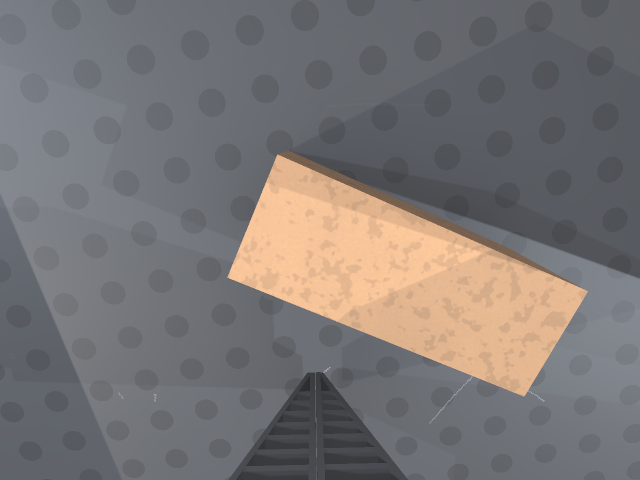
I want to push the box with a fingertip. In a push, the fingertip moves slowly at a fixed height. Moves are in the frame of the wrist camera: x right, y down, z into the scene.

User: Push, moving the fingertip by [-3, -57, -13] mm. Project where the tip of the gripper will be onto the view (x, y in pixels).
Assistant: [305, 226]

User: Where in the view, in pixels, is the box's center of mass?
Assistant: [392, 259]

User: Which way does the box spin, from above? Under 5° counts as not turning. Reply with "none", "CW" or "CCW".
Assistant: CW

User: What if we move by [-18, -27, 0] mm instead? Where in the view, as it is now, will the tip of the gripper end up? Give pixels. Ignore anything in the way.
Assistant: [265, 313]

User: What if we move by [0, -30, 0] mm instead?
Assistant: [315, 305]
